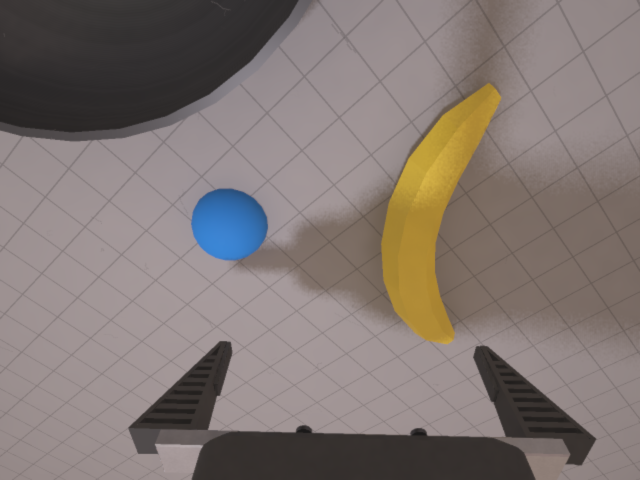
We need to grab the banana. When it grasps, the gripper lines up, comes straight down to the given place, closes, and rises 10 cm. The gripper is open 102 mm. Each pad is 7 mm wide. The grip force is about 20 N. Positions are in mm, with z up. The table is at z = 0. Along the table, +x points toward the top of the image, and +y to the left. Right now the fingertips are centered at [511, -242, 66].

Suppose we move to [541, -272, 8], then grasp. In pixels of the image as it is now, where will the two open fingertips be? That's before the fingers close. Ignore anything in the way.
[309, 221] and [510, 223]

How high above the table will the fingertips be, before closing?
8 mm

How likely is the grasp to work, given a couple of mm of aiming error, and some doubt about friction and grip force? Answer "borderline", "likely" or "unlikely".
likely

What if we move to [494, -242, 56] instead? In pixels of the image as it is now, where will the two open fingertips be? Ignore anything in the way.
[240, 357] and [460, 362]

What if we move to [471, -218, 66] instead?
[191, 406] and [405, 411]

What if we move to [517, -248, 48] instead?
[251, 308] and [476, 312]
